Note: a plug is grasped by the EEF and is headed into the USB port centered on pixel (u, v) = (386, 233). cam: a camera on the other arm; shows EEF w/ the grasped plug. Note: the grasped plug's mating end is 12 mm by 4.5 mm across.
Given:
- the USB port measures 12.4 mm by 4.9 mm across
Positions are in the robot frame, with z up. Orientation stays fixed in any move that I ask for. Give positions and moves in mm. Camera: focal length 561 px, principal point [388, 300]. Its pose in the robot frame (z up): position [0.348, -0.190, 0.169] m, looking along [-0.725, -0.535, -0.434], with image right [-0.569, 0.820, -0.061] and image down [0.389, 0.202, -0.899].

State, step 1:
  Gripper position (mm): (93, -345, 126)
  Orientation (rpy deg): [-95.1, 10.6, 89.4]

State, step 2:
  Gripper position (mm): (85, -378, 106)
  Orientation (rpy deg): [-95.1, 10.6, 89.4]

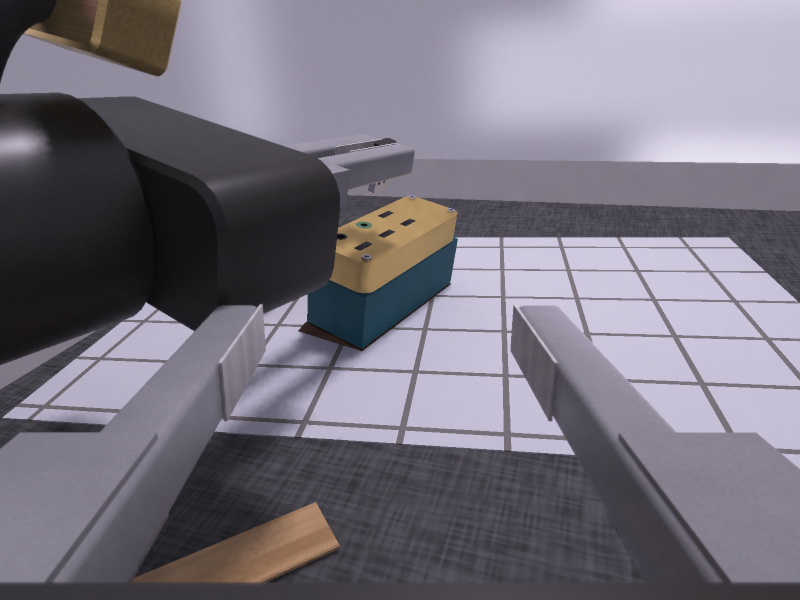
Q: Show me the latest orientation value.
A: [-95.1, 10.6, 89.4]
